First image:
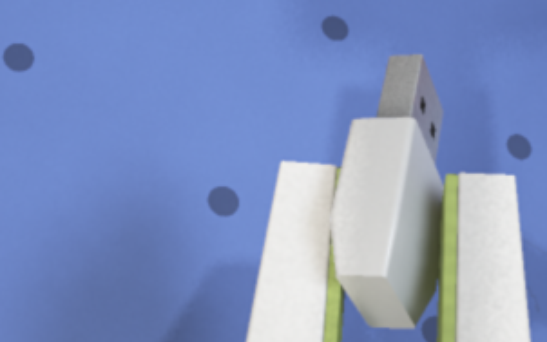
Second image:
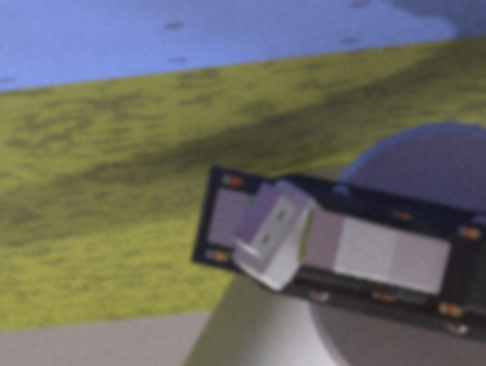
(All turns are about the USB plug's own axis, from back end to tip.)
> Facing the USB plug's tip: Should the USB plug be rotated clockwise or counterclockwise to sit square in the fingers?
Counterclockwise
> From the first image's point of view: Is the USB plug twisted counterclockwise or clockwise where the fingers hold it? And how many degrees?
Counterclockwise, 17°
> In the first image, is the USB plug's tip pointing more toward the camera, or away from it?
Away
